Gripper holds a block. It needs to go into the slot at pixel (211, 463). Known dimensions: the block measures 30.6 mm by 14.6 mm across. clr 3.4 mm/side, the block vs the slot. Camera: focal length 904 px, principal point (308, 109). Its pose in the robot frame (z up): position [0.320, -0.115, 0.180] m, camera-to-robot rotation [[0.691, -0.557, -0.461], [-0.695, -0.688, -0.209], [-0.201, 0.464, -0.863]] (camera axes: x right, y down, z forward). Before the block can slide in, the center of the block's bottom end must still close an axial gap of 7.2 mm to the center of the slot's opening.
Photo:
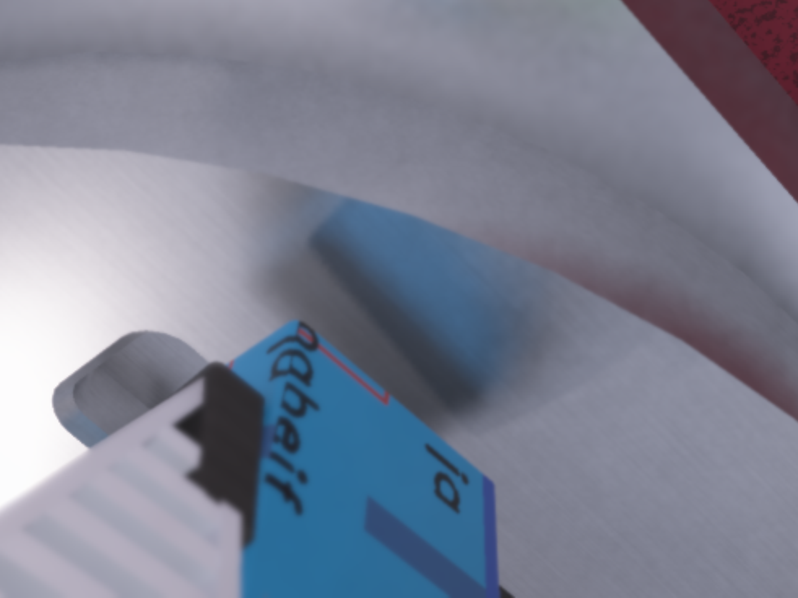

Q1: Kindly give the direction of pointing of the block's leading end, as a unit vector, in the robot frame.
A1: [-0.02, 0.06, -1.00]

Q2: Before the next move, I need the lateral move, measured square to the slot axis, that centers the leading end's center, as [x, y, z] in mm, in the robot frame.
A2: [-25.5, 1.0, 0.0]

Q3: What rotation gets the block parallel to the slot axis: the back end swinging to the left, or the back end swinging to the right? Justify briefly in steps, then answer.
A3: Leading end at (352, 432)
10 mm back along its center line: (341, 515)
If it were straight, that would be at (335, 512)
The difference has a component of 6.7 px to the right
At about 10.42 px/mm, that's 6.7 / 10.42 = 0.6 mm
Its back end leans asin(0.6 / 10) = 3° that way, so its leading end points to the left
Answer: Left

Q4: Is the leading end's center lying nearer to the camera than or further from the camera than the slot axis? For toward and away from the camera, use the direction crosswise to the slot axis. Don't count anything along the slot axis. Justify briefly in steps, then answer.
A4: Leading end at (352, 432), slot at (211, 463)
Gap along the axis ≈ 7.2 mm
Pushed straight in, it lands at (362, 384)
Its miss has a component of 121.5 px nearer to the camera
Scale that way ≈ 5.79 px/mm
Offset = 121.5 / 5.79 = 21.0 mm
Answer: Nearer

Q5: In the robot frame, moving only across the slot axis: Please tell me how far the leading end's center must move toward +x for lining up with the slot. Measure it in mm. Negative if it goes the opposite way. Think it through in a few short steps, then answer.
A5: Move to the right ≈ -14.5 mm, along [0.54, -0.84, 0.00]
Move further from the camera ≈ 21.0 mm, along [-0.84, -0.54, 0.00]
x: -14.5 × 0.54 + 21.0 × -0.84 = -25.5 mm
Answer: -25.5

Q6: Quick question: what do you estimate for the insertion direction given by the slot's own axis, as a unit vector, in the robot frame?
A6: [0.00, 0.00, -1.00]

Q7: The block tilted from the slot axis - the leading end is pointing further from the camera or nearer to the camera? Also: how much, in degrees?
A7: 1° nearer

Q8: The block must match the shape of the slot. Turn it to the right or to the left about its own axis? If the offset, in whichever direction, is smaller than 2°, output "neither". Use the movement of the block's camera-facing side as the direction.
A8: neither

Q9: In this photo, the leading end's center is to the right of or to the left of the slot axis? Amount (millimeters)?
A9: 14.5 mm right

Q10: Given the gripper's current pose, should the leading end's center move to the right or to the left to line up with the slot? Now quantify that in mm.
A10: 14.5 mm left
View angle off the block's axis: 50°
